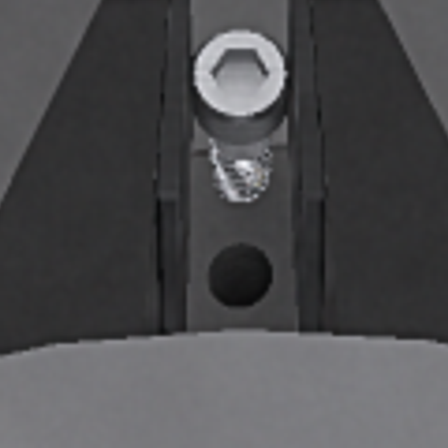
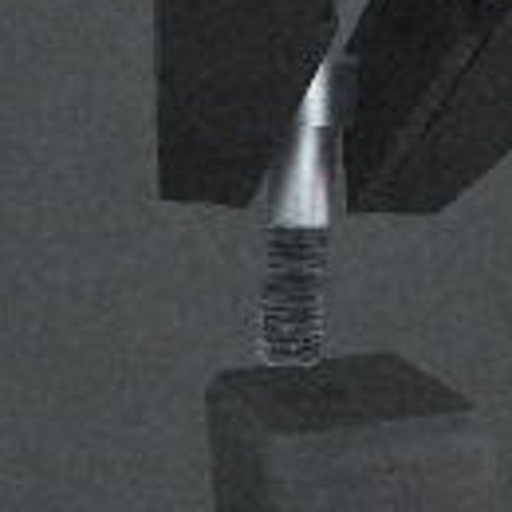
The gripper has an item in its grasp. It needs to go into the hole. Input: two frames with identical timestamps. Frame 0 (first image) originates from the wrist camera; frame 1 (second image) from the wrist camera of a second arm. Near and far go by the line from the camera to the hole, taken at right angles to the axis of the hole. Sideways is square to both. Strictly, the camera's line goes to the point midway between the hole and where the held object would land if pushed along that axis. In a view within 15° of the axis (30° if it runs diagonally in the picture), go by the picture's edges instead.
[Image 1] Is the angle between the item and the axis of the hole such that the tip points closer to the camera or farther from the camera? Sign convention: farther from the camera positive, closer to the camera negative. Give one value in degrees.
6
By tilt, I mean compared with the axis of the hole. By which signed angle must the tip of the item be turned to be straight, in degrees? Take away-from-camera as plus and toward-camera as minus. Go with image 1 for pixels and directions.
-6°
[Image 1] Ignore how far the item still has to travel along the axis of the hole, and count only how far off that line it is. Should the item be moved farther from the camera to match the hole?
No
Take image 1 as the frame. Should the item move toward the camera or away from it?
toward
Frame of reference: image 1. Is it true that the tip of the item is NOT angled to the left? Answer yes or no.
no
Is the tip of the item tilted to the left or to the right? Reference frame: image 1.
The tip is tilted to the left.
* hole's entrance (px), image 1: x=240, y=275
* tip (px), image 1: x=241, y=176
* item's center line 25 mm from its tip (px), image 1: x=240, y=85
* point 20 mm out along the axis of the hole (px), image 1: x=207, y=205
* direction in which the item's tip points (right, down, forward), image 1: [-0.01, 0.51, 0.86]
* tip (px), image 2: x=286, y=360
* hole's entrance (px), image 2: x=311, y=394
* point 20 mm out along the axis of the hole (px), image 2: x=295, y=162
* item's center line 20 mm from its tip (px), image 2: x=304, y=142
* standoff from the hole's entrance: 1 mm
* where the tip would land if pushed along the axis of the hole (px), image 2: x=287, y=370
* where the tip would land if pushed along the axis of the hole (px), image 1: x=242, y=179
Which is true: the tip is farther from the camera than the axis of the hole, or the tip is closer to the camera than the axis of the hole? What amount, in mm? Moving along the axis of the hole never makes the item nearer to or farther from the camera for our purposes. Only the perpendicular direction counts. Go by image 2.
farther, 10 mm
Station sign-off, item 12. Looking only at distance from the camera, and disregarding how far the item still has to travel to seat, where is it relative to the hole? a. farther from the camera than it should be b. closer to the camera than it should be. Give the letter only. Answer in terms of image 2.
a
